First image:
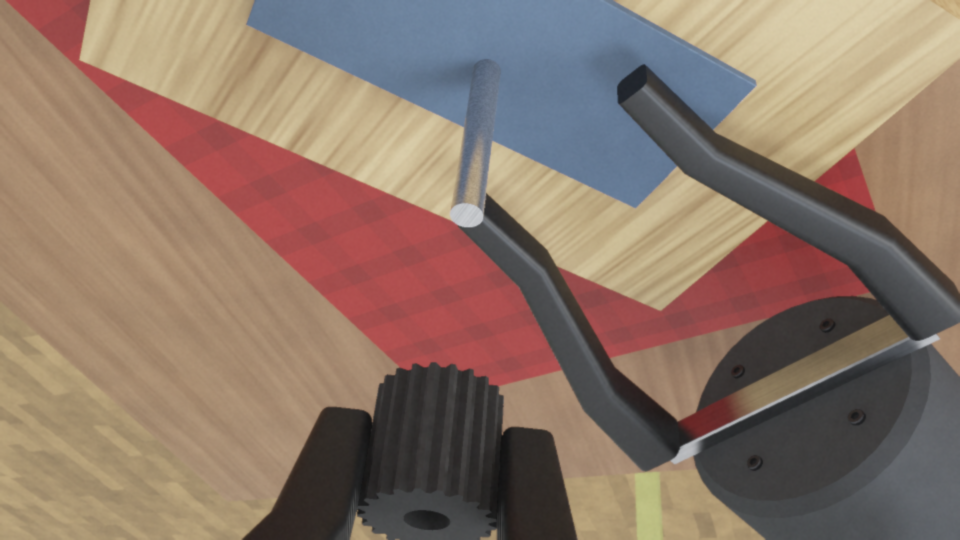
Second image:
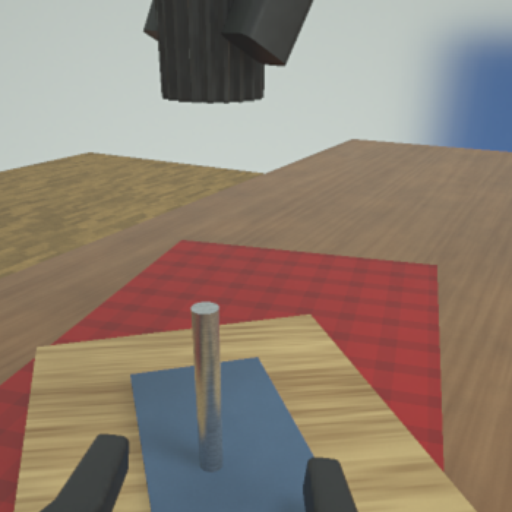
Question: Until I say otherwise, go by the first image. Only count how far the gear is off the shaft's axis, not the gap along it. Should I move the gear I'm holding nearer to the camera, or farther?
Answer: I should move it farther.
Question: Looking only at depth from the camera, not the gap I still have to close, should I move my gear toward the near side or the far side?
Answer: Toward the far side.
